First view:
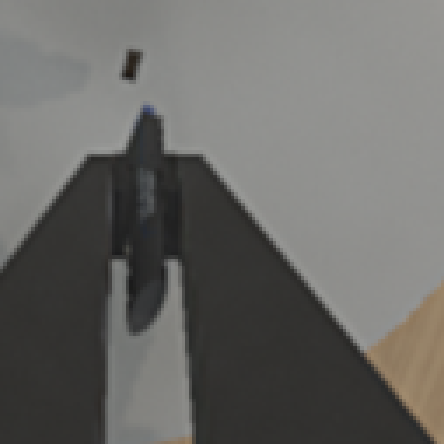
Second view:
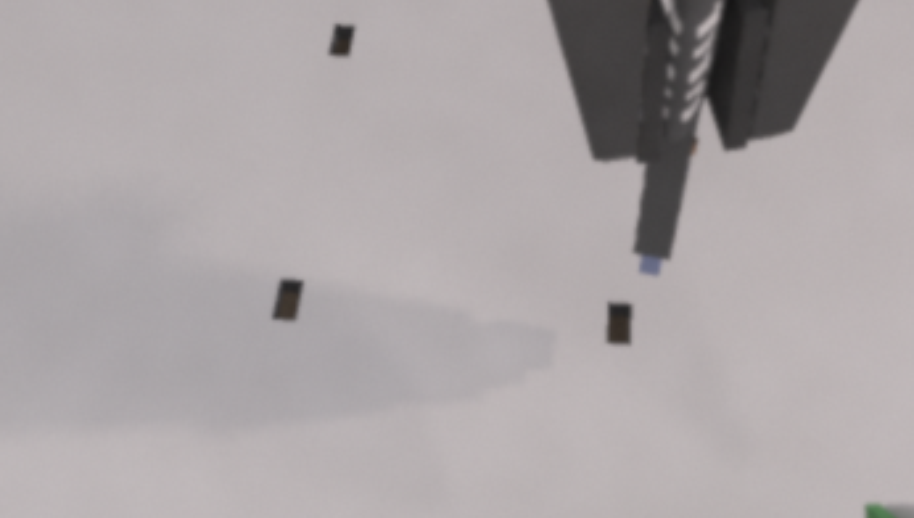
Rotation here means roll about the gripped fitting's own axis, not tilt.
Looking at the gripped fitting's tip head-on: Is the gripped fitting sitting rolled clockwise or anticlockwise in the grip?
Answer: anticlockwise
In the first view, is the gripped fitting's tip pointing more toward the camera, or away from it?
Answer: away
